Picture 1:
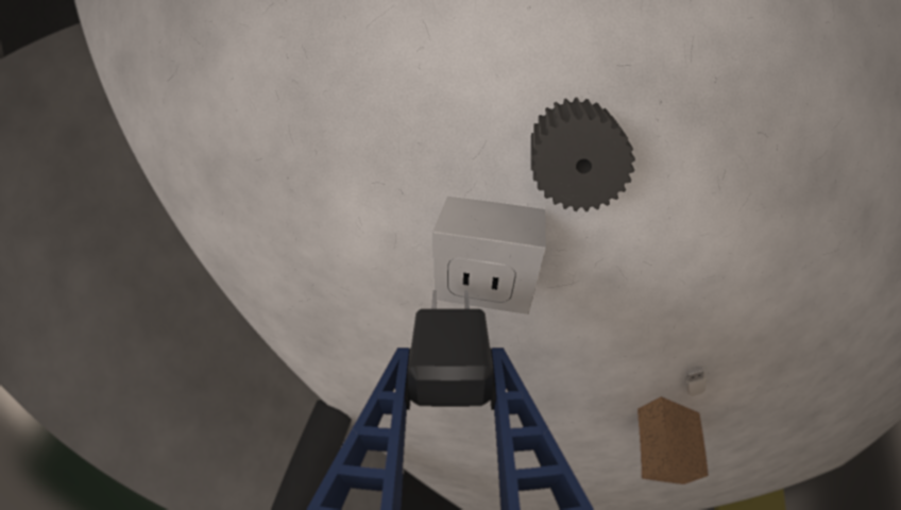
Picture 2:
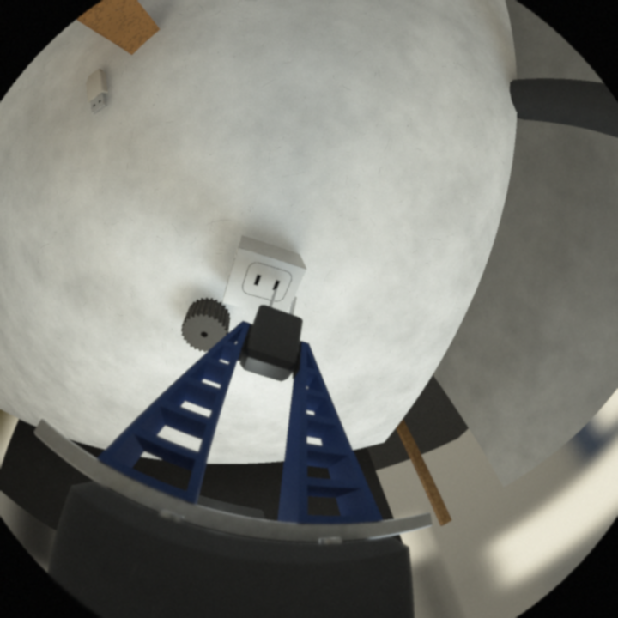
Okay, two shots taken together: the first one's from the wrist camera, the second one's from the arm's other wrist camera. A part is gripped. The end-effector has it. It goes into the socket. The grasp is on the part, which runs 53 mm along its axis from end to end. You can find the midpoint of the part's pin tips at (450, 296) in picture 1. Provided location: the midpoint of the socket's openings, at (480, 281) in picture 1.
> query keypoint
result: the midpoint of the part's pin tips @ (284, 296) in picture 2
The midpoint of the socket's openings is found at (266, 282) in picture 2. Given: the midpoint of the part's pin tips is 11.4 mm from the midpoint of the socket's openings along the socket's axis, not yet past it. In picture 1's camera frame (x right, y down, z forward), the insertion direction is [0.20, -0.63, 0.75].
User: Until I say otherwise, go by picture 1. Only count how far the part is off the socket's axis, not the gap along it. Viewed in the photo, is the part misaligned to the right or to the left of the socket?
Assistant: Left
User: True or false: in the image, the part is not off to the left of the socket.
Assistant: False
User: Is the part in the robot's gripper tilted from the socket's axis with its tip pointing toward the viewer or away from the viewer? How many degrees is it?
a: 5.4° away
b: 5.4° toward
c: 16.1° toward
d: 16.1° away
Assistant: d
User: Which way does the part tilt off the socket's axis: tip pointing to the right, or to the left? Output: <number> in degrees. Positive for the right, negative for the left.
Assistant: -9.3
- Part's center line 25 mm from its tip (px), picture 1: (450, 334)
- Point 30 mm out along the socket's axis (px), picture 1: (468, 336)
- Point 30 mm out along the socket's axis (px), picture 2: (269, 308)
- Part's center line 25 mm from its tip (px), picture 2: (276, 326)
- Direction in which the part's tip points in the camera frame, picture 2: [0.09, -0.67, 0.74]
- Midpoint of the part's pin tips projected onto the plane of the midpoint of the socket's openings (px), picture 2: (282, 287)
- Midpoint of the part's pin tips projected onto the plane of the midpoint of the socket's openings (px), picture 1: (455, 277)
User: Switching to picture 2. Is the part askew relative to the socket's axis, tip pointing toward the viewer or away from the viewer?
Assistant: Toward
